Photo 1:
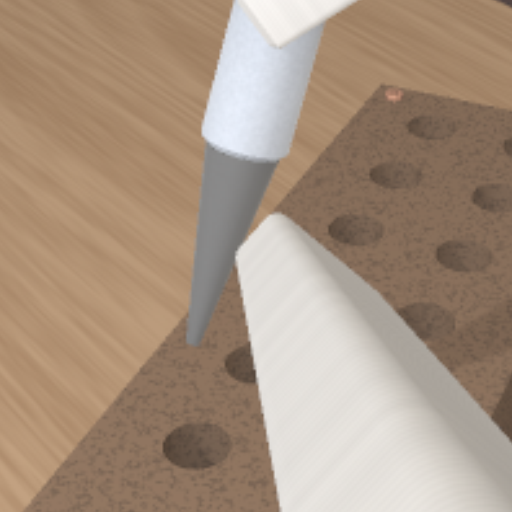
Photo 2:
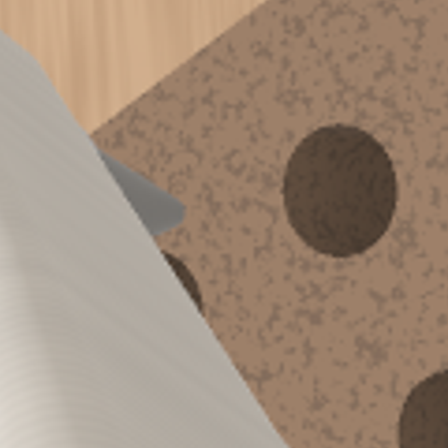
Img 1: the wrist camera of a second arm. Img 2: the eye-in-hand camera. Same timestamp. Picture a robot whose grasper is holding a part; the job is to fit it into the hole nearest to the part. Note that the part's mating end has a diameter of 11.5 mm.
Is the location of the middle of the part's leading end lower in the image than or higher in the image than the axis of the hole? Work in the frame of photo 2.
lower

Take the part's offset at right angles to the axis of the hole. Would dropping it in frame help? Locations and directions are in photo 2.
No

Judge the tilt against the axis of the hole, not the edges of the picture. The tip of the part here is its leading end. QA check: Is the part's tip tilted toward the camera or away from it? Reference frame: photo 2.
The tip is tilted 21° away from the camera.

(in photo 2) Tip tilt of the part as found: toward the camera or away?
As found, the tip is tilted 21° away from the camera.
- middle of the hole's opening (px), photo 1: [197, 445]
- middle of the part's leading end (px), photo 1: [193, 342]
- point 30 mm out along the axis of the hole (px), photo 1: [184, 306]
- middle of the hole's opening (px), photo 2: [338, 190]
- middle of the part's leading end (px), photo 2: [171, 212]
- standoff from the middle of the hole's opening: 2.4 cm
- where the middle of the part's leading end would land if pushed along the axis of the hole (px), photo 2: [337, 212]
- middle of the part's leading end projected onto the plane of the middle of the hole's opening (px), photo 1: [202, 452]
